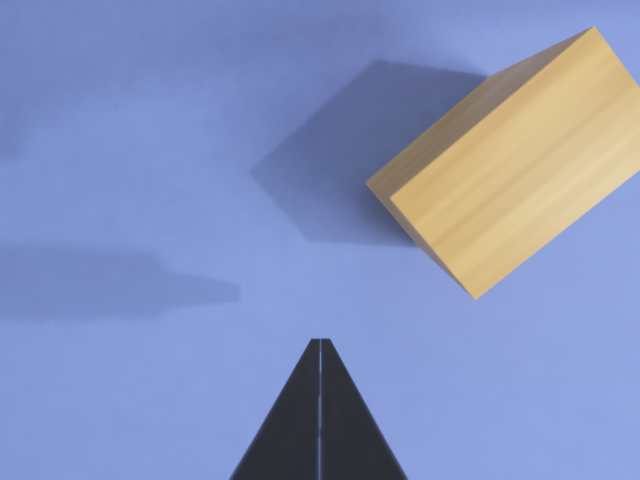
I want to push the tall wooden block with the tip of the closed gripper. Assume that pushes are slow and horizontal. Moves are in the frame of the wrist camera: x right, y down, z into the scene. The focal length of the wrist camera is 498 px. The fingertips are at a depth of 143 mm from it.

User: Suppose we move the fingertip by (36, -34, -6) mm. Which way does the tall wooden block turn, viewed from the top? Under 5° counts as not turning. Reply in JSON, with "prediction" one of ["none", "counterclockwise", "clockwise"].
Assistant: {"prediction": "none"}

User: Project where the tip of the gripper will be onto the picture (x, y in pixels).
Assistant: (449, 229)
